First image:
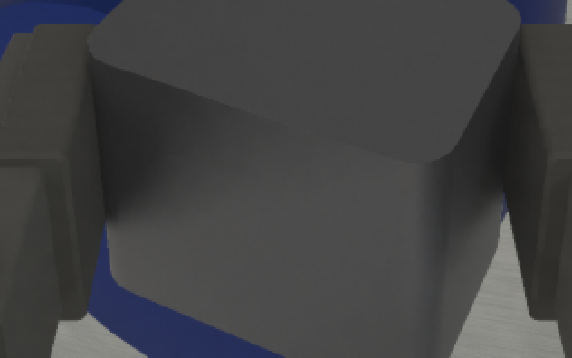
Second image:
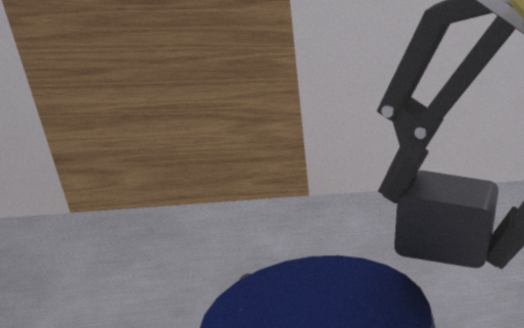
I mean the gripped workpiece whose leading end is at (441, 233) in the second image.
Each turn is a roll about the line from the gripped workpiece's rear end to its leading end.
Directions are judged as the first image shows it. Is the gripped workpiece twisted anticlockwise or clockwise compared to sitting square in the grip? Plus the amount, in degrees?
26° clockwise
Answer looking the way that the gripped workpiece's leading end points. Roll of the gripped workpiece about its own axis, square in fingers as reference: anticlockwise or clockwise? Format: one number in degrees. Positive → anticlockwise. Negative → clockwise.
-26
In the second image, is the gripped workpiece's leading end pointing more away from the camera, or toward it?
Toward
